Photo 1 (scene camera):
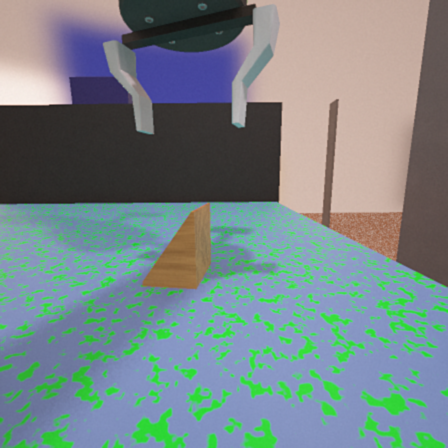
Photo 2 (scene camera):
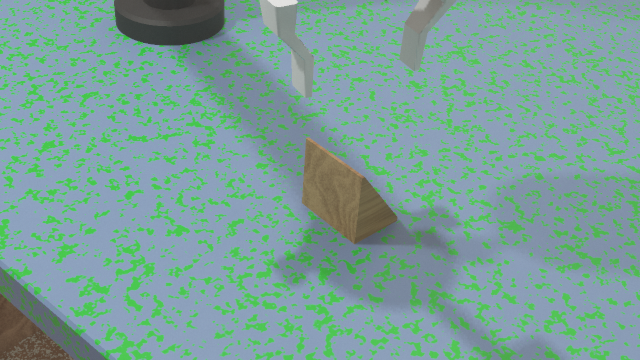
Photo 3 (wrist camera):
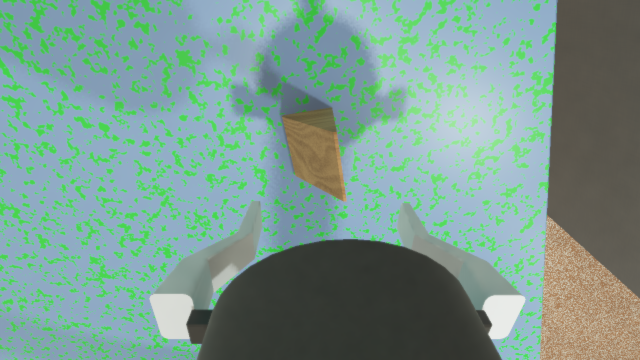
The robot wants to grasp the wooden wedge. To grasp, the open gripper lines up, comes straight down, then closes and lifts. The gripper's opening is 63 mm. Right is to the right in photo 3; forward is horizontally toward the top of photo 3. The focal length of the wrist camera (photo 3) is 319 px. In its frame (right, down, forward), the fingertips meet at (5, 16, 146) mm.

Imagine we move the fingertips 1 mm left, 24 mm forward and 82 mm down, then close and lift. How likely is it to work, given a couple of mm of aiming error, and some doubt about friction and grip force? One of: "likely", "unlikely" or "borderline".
borderline
